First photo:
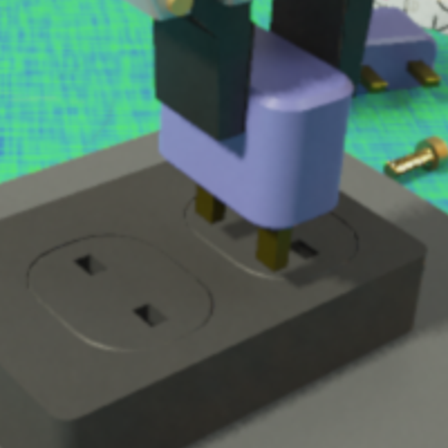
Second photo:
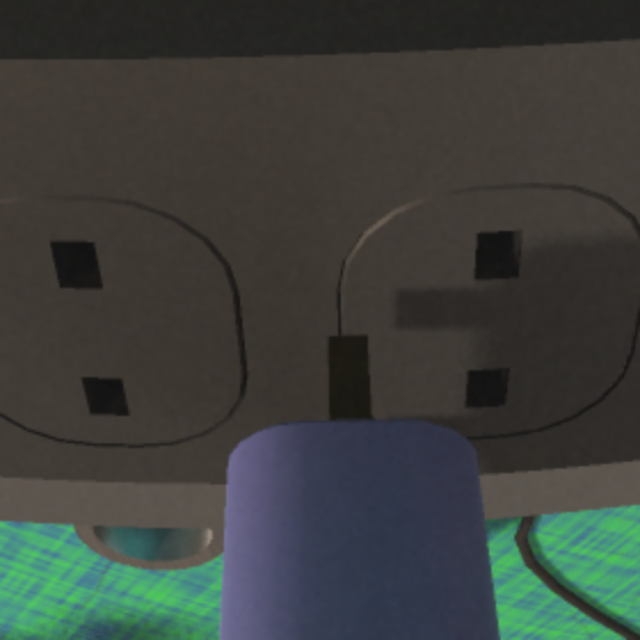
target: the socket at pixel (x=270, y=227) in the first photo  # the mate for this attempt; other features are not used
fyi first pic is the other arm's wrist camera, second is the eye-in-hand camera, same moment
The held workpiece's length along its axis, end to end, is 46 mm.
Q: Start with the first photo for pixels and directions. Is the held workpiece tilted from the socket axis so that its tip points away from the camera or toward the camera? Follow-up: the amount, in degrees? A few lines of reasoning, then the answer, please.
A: Tip at (239, 240)
30 mm back along its center line: (250, 122)
If it were straight, that would be at (251, 122)
The difference has a component of 0.2 px away from the camera
At about 2.27 px/mm, that's 0.2 / 2.27 = 0.1 mm
Its rear end leans asin(0.1 / 30) = 0° that way
Answer: 0°
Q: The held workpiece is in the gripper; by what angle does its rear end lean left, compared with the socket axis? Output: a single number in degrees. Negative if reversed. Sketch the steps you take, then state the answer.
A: Tip at (239, 240)
30 mm back along its center line: (250, 122)
If it were straight, that would be at (251, 122)
The difference has a component of 0.3 px left
At about 4.73 px/mm, that's 0.3 / 4.73 = 0.1 mm
Its rear end leans asin(0.1 / 30) = 0° that way
Answer: 0
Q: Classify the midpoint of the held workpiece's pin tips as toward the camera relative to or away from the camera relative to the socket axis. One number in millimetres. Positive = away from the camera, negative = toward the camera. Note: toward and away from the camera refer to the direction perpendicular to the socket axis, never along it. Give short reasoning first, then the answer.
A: The first photo: tip at (239, 240), socket at (270, 227)
The second photo: tip at (345, 416), socket at (492, 326)
Let g be the gap along the axis, d the offset away from the first photo's camera, and s the offset to the right in the first photo
s ≈ -6.8 mm
In the first photo it looks -3.7 mm out along the axis: 0.84 g + 0.55 d + 0.01 s = -3.7
In the second photo it looks 7.6 mm out along the axis: 0.74 g - 0.39 d + 0.54 s = 7.6
Solving: g = 6.5 mm, d = -16.5 mm
Answer: -16.5
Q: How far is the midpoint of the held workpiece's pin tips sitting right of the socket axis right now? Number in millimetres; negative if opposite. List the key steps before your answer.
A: Tip at (239, 240), socket at (270, 227)
Gap along the axis ≈ 6.3 mm
Pushed straight in, it lands at (237, 263)
Its miss has a component of 29.4 px left
Scale that way ≈ 4.35 px/mm
Offset = 29.4 / 4.35 = 6.8 mm
Answer: -6.8
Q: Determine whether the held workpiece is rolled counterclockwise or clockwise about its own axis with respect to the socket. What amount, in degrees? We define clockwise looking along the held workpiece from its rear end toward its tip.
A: clockwise, 2°
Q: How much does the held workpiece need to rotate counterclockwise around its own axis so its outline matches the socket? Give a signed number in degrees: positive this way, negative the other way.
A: 2
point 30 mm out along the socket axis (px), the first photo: (282, 115)
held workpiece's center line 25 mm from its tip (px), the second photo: (352, 609)
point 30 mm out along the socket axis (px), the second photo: (528, 552)
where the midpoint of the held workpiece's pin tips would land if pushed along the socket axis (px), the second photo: (343, 374)
